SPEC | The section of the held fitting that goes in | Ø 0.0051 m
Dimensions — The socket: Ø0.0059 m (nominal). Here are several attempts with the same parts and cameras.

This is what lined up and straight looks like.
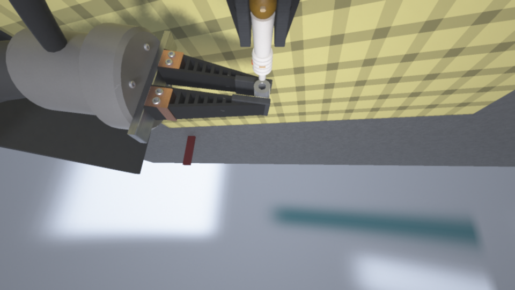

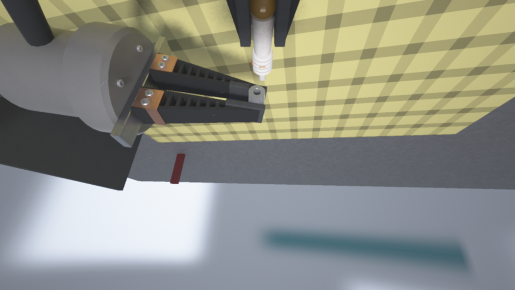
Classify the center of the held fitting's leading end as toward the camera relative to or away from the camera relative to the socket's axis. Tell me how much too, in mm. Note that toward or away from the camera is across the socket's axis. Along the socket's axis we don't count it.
Away, 4.6 mm
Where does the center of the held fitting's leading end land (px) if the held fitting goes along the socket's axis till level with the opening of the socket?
(261, 87)

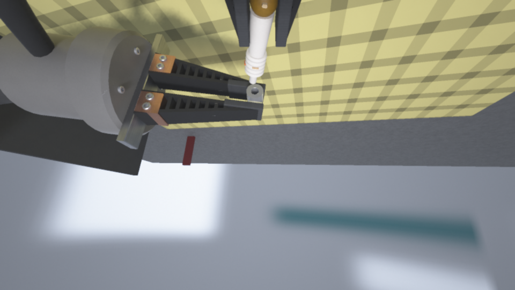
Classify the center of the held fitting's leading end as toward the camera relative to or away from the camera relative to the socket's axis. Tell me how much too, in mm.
Away, 2.1 mm
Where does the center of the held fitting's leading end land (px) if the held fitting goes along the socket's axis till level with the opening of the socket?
(253, 88)

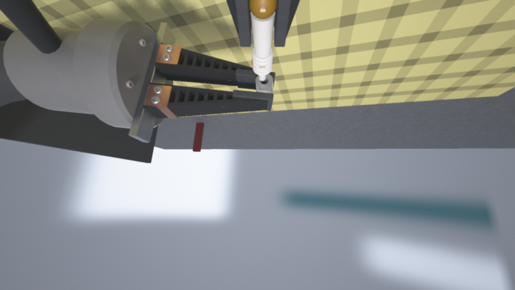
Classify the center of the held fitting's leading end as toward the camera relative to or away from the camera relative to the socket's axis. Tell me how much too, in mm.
Away, 1.5 mm
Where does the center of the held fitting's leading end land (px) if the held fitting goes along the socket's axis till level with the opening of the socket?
(262, 78)

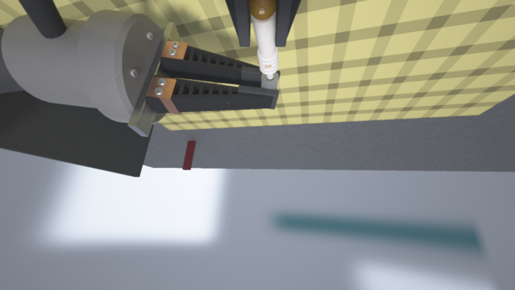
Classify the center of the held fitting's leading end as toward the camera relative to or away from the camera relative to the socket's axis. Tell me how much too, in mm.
Toward, 1.3 mm
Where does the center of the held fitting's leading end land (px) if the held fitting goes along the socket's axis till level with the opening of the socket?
(270, 78)

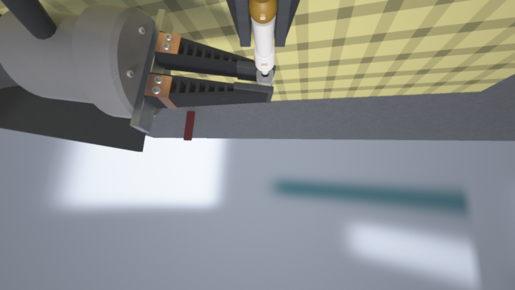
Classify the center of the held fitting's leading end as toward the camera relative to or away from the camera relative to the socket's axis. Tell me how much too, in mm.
Away, 0.3 mm
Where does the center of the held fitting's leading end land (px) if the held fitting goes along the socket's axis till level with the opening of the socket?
(265, 73)

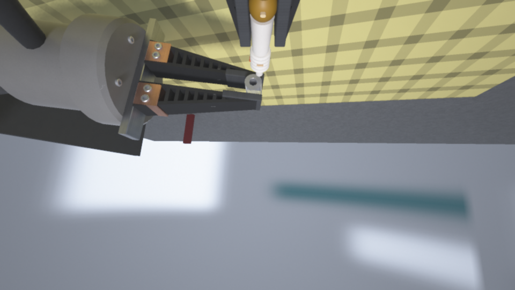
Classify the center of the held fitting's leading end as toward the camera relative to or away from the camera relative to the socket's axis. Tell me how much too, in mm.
Away, 3.8 mm
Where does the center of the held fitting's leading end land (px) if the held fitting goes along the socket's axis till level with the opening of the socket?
(259, 76)
